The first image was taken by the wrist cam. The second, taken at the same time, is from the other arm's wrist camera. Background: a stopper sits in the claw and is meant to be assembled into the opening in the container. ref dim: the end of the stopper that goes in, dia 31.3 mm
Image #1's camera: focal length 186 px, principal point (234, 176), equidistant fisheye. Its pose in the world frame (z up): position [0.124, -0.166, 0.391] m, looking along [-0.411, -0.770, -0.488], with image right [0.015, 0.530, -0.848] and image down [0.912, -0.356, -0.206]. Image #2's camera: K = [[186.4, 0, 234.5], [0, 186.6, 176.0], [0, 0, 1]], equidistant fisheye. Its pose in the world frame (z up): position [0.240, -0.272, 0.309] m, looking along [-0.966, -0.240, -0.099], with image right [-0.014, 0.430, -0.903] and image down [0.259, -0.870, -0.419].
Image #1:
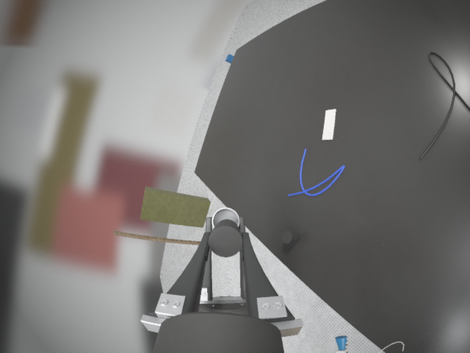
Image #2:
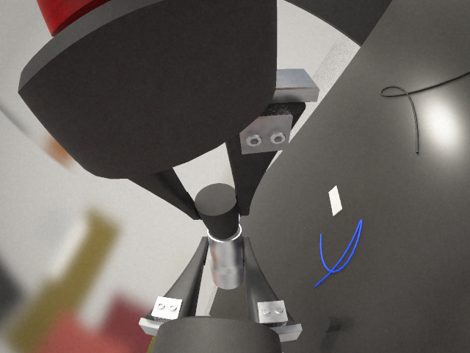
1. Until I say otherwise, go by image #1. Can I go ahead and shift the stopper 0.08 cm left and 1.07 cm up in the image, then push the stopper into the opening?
No. Tilt the stopper's tail end 5 deg right and 16 deg up in the image, pivoting on its leading end. Then make that move, and slide it straight in.
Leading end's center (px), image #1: (226, 230)
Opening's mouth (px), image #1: (225, 221)
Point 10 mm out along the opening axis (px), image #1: (226, 221)
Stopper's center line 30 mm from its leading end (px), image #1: (225, 239)
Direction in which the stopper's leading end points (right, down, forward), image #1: [0.00, -0.02, 1.00]
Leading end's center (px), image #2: (223, 226)
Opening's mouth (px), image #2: (224, 229)
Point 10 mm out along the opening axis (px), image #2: (223, 221)
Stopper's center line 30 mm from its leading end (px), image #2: (217, 204)
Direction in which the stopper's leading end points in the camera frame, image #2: [0.12, 0.75, 0.65]
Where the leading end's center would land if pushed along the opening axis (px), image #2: (224, 237)
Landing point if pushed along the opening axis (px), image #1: (226, 229)

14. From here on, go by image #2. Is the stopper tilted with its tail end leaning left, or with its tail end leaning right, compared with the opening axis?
Left

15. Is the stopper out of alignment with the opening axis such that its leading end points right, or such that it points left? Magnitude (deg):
Right, 7 deg
